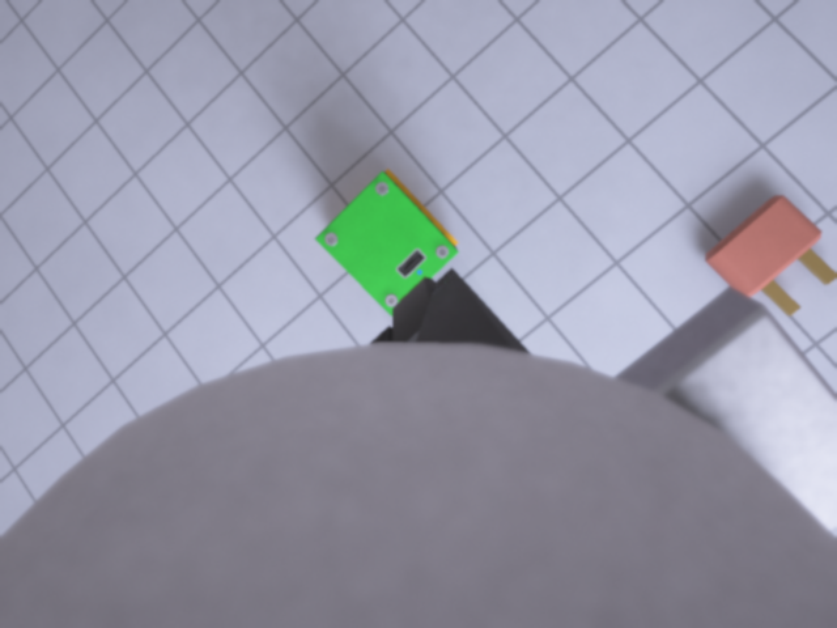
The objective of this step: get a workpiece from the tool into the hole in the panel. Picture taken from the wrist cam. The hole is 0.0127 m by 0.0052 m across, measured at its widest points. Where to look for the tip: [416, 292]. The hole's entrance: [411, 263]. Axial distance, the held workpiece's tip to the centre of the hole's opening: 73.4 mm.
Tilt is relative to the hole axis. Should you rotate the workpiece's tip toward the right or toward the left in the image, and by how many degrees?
Toward the right, 2°
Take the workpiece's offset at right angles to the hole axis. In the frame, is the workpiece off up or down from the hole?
down
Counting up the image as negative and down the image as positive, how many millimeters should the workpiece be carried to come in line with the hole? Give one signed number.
-2 mm
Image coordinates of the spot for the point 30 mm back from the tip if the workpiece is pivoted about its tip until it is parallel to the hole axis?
[417, 309]
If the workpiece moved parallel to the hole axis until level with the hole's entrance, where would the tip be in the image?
[415, 267]
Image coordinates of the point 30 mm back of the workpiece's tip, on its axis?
[422, 320]
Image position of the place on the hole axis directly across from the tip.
[411, 286]
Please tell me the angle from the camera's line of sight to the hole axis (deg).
6°
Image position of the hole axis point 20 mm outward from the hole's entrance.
[411, 268]
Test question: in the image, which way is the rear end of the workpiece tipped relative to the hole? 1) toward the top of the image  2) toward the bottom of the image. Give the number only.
2
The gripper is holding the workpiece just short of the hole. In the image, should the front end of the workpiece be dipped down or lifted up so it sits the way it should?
down
